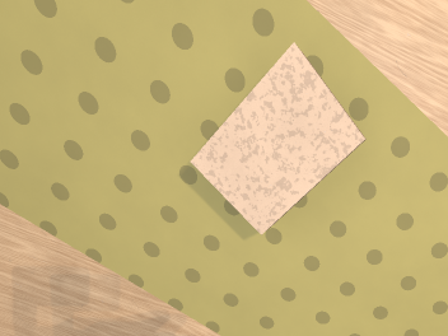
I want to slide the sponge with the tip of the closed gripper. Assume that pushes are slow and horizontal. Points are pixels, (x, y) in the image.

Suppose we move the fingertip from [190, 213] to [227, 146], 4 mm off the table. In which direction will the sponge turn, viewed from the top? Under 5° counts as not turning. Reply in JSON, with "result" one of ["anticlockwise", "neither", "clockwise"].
{"result": "clockwise"}
